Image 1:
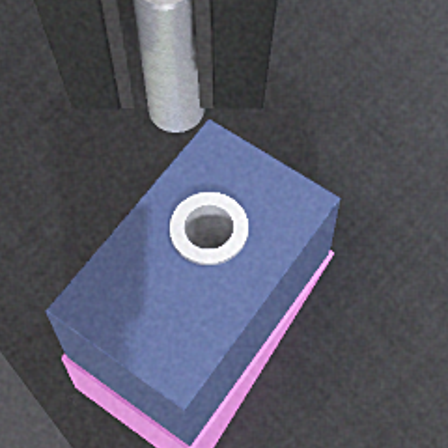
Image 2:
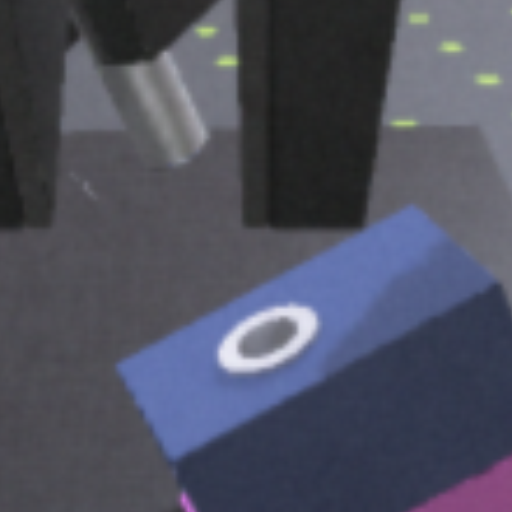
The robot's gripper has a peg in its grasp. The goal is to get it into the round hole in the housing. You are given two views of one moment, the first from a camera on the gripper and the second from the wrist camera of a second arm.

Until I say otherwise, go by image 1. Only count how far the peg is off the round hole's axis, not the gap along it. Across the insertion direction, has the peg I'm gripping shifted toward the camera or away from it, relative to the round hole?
It has shifted away from the camera.

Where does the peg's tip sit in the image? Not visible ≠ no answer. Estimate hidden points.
(176, 110)

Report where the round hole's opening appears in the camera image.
(208, 226)

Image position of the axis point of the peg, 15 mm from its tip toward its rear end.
(172, 62)

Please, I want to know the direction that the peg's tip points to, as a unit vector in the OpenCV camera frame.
[0.00, 0.50, 0.87]

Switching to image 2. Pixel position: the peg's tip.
(176, 151)

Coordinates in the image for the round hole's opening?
(267, 337)

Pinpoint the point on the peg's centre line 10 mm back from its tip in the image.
(148, 93)

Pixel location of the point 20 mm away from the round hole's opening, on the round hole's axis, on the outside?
(218, 236)

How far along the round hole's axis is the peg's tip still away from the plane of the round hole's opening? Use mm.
38.8 mm

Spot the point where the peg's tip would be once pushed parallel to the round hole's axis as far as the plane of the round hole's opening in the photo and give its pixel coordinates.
(274, 358)

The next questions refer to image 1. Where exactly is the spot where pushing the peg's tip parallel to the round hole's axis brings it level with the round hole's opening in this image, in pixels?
(186, 206)
